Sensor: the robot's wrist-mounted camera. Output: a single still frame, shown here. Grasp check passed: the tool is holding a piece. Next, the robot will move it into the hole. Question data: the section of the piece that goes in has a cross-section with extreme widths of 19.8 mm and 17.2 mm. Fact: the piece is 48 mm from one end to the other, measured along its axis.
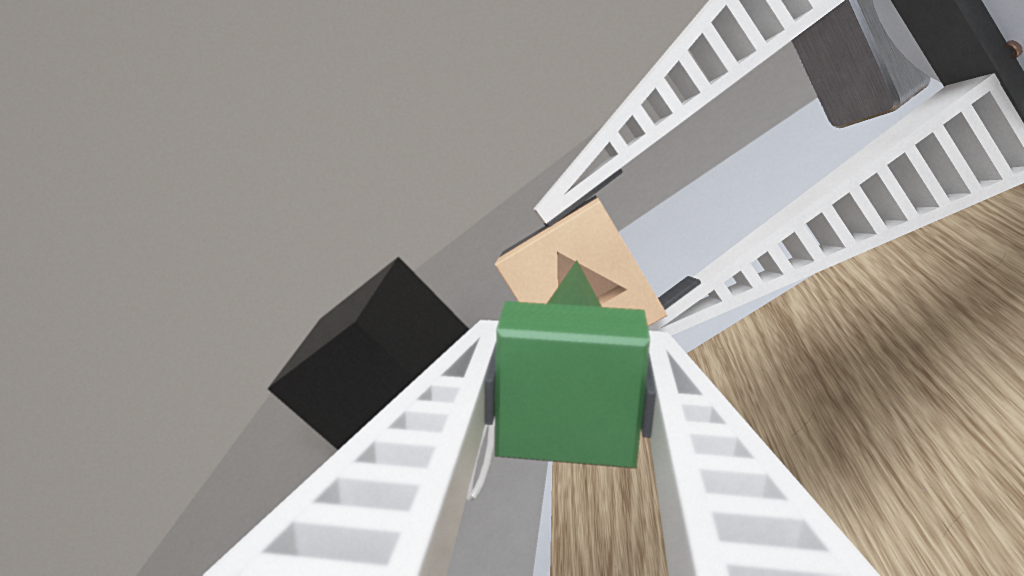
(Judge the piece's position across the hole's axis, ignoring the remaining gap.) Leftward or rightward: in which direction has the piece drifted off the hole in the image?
Leftward
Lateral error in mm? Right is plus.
-1.9 mm
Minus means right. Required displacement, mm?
-1.9 mm
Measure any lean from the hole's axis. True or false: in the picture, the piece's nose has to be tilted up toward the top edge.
False
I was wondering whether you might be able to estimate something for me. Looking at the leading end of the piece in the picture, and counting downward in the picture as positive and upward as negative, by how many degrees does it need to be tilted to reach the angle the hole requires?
+9°
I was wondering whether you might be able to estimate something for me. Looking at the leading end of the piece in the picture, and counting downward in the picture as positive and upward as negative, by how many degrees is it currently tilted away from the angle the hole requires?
-9°
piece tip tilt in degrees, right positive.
2
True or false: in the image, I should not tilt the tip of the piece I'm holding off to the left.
False
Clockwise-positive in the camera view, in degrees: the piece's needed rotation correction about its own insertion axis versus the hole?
-34°
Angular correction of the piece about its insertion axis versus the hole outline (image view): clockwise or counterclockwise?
counterclockwise
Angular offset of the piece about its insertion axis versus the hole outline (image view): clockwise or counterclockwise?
clockwise
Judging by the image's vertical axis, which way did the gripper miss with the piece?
Down
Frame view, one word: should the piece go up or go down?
up
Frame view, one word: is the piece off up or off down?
down
